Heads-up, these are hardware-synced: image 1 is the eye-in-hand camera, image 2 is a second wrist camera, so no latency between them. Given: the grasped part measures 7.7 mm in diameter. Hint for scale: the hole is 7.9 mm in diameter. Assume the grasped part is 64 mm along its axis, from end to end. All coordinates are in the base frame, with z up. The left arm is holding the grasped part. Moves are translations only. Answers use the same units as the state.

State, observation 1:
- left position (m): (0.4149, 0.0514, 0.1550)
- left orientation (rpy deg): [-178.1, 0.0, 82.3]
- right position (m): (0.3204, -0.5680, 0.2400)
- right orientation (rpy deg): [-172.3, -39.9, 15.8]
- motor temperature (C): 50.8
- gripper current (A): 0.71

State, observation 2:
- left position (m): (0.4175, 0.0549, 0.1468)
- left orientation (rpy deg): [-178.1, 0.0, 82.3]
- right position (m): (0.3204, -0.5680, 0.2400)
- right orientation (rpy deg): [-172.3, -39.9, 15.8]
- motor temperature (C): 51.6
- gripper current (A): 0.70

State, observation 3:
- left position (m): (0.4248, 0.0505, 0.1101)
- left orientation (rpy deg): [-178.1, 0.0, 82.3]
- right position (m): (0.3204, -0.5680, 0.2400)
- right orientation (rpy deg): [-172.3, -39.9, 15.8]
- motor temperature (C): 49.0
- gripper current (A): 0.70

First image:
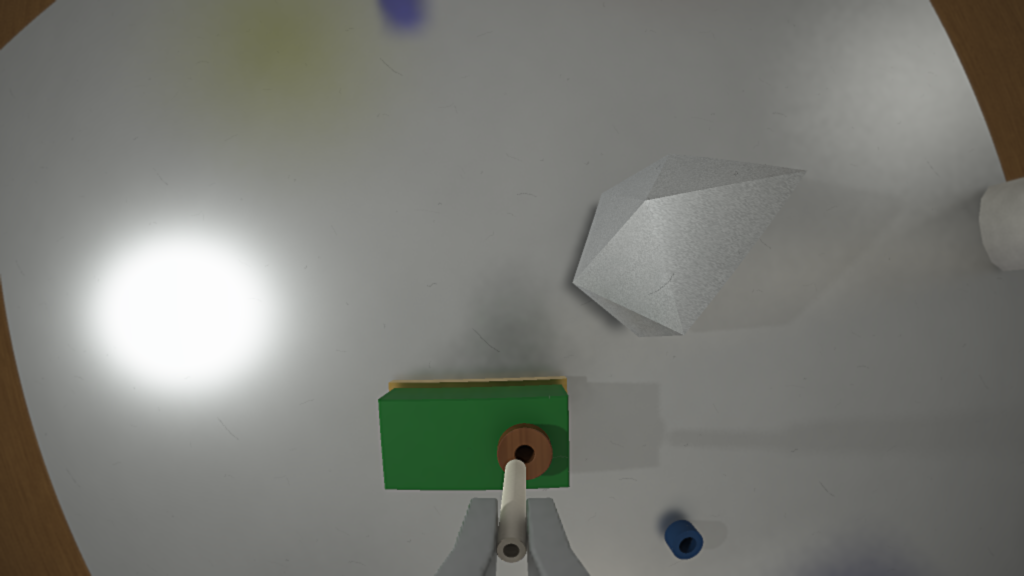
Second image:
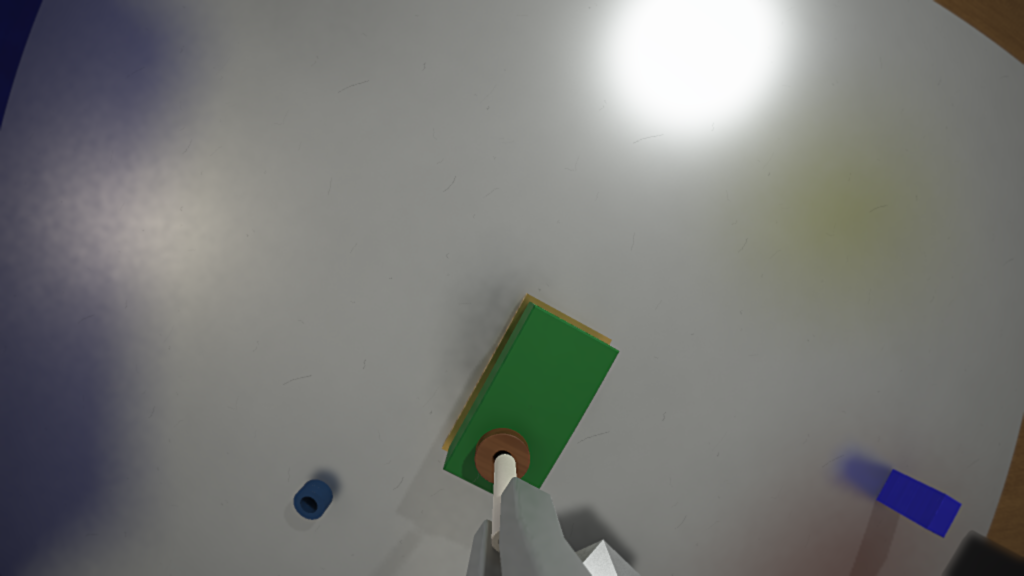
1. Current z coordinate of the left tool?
0.1101 m
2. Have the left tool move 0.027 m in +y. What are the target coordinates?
(0.4248, 0.0775, 0.1101)
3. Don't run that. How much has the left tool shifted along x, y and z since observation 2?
(0.0073, -0.0044, -0.0367)
